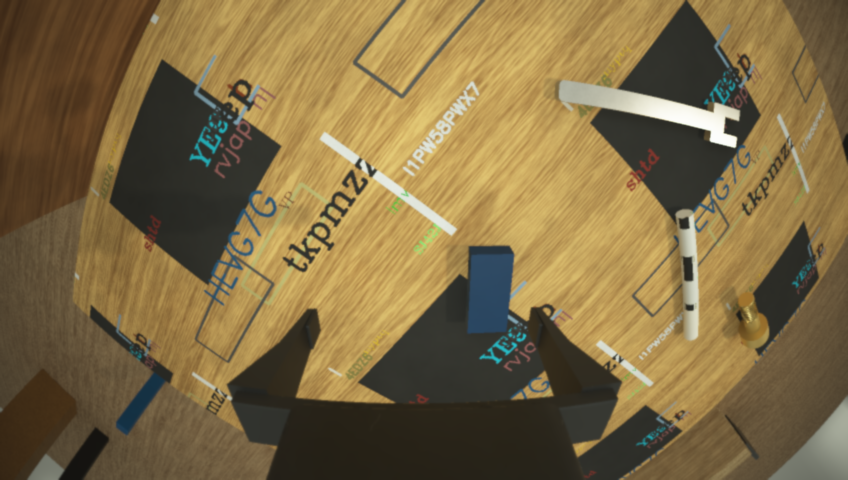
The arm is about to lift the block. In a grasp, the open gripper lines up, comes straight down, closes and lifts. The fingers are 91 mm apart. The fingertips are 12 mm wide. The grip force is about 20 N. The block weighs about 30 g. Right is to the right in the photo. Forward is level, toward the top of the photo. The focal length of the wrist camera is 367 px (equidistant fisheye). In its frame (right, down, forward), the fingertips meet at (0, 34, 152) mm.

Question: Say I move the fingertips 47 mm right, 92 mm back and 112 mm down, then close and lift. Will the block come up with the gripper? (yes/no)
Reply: no

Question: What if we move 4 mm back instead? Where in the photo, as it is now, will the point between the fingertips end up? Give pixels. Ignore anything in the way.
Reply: (424, 327)

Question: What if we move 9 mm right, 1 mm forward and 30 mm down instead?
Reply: (441, 284)

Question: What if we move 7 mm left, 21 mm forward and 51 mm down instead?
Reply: (410, 232)

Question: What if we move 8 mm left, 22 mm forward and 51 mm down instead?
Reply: (409, 230)
